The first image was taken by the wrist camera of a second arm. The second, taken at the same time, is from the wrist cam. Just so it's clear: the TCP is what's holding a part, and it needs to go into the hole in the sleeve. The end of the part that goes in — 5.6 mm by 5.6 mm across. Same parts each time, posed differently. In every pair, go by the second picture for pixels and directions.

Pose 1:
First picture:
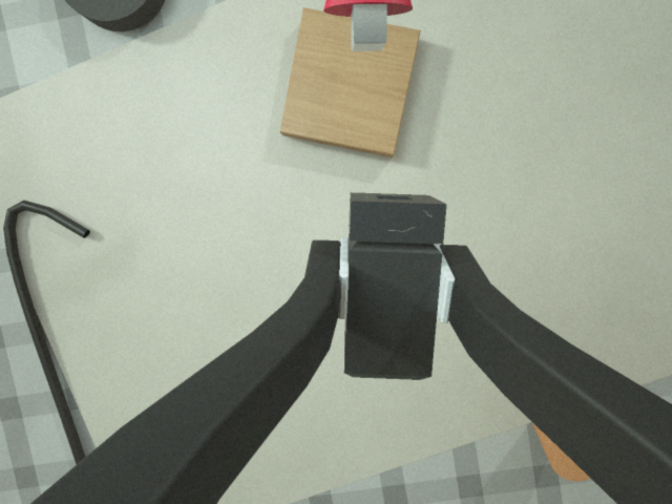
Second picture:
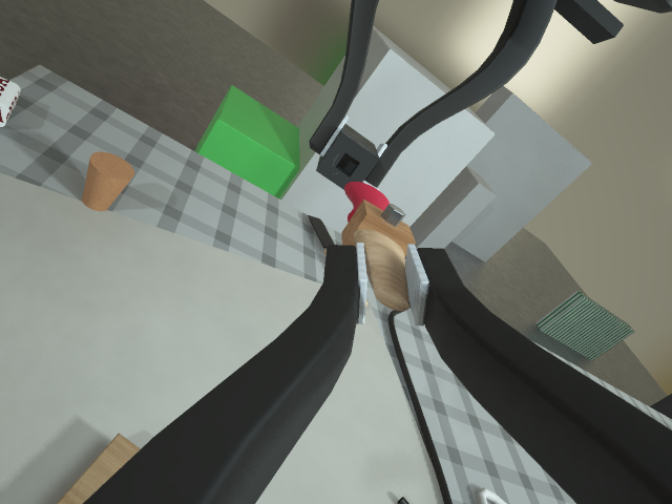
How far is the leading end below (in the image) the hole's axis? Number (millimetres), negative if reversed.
3
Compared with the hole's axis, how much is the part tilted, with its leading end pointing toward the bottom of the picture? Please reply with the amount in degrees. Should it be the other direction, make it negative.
-3
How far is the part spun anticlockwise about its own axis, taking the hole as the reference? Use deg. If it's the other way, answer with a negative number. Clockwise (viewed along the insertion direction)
3
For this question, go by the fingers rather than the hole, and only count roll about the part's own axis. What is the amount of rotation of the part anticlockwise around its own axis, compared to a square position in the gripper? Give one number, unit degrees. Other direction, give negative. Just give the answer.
-30
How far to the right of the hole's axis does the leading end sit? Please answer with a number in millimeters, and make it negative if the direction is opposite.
6
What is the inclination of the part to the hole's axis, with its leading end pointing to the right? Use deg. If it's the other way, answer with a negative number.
-2
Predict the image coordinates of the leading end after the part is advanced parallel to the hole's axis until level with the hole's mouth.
[363, 172]
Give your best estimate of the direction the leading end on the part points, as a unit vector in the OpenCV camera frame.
[-0.01, -0.44, 0.90]

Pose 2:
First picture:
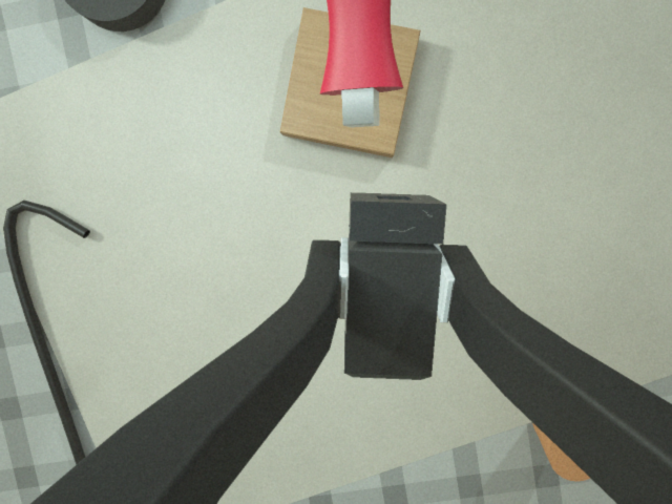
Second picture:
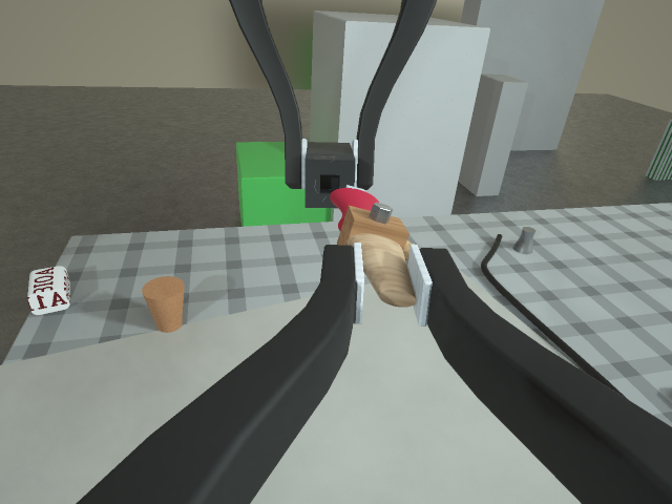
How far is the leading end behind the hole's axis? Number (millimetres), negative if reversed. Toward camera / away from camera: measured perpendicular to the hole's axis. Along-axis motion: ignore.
1
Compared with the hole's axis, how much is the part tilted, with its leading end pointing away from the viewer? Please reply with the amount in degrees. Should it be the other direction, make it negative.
-2
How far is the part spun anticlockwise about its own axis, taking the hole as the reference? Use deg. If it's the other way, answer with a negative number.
-15
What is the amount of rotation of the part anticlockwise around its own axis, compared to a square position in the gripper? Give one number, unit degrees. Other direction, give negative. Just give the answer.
-15
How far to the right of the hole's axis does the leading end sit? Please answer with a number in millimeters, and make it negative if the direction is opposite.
7
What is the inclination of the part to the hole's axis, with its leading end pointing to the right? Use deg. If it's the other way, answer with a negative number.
-4
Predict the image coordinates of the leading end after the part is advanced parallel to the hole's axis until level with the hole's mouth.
[350, 184]
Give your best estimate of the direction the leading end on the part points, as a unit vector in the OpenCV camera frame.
[-0.10, -0.41, 0.90]

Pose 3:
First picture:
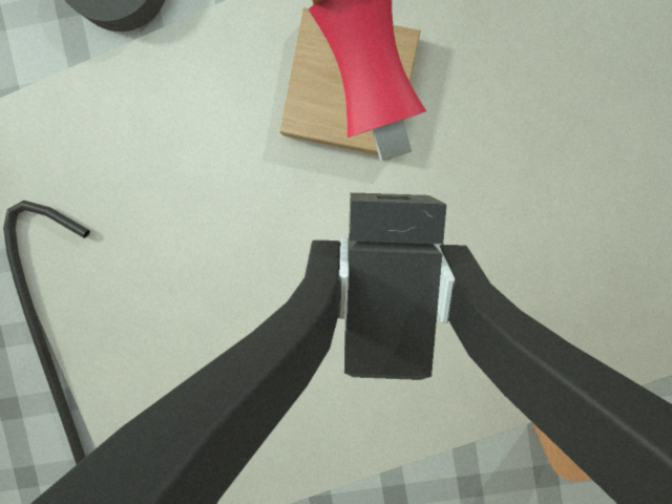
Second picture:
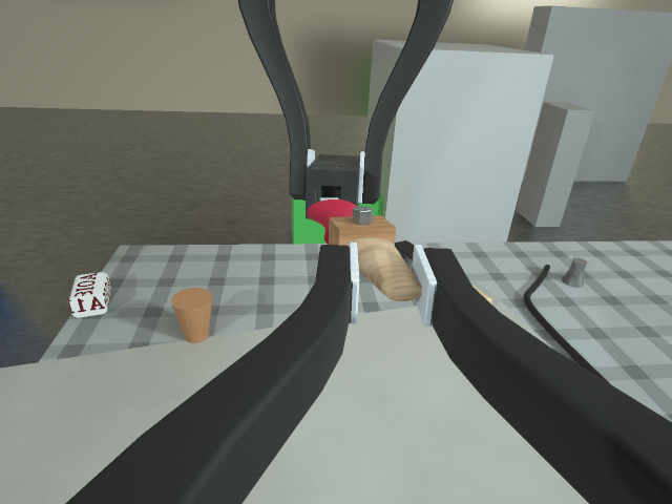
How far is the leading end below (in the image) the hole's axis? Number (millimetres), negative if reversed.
2
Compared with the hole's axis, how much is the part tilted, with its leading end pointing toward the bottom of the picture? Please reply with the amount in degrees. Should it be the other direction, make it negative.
0
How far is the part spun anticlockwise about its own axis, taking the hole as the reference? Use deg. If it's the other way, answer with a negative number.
0
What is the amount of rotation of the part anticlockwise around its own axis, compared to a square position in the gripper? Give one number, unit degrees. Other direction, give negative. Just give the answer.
0
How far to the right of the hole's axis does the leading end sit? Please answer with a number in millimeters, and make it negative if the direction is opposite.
0
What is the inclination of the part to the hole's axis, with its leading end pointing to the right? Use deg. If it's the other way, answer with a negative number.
-20
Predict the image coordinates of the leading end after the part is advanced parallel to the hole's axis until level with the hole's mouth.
[330, 200]
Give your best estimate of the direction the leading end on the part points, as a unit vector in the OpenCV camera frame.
[-0.24, -0.34, 0.91]
